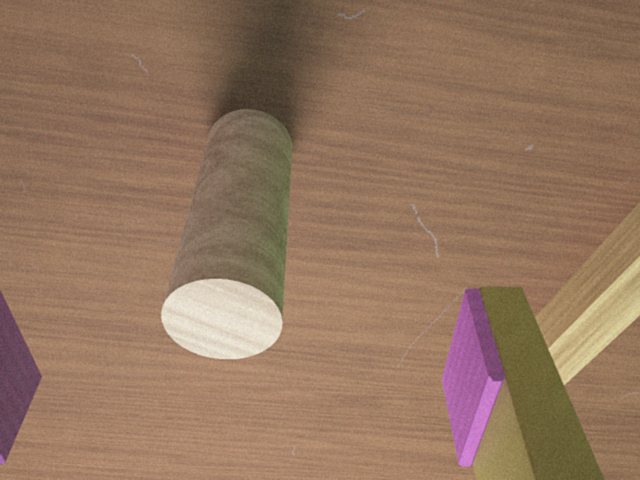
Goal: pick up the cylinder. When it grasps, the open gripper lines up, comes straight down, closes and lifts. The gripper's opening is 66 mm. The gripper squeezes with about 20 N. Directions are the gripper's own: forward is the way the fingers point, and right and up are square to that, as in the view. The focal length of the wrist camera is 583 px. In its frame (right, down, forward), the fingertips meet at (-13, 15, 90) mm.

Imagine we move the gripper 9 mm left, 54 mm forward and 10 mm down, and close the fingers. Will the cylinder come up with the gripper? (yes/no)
no

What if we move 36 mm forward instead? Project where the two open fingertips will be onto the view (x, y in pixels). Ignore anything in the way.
(91, 191) and (420, 195)

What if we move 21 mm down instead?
(60, 410) and (432, 412)

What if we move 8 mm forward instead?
(41, 295) and (443, 299)

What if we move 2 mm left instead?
(10, 332) and (439, 335)
